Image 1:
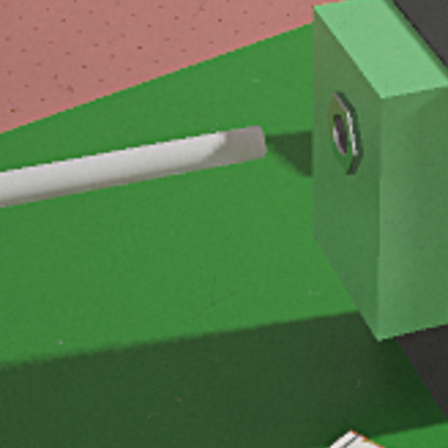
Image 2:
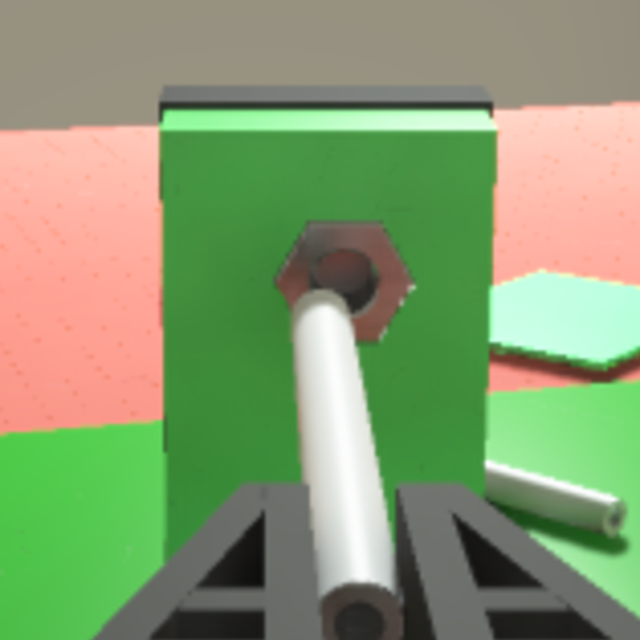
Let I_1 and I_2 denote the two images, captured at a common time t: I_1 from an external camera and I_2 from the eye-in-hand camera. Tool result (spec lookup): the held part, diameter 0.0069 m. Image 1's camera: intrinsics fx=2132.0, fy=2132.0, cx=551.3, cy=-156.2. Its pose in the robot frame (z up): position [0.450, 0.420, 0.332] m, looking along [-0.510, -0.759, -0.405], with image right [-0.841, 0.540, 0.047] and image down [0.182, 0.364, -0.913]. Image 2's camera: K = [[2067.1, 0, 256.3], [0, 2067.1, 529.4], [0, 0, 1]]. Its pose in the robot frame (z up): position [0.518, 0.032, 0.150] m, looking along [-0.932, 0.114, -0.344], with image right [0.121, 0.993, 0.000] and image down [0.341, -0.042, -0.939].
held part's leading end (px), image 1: [260, 141]
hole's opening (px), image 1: [340, 134]
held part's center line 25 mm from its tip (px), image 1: [144, 163]
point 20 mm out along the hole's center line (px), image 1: [249, 152]
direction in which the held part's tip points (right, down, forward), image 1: [0.90, -0.12, 0.42]
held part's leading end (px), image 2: [320, 318]
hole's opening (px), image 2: [344, 284]
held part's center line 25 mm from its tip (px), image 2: [327, 372]
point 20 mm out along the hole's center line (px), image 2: [349, 324]
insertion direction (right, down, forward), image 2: [0.01, -0.34, 0.94]
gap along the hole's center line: 16.6 mm
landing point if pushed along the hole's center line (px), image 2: [317, 285]
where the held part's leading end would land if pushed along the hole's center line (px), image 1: [334, 127]
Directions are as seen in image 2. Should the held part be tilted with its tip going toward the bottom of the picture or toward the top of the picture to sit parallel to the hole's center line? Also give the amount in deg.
1° up
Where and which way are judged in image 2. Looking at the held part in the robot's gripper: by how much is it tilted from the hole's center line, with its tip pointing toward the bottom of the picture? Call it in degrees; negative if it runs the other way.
1
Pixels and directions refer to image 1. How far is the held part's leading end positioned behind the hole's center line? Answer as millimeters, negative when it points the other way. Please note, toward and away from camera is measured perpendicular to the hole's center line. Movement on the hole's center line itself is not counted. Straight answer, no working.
2.9
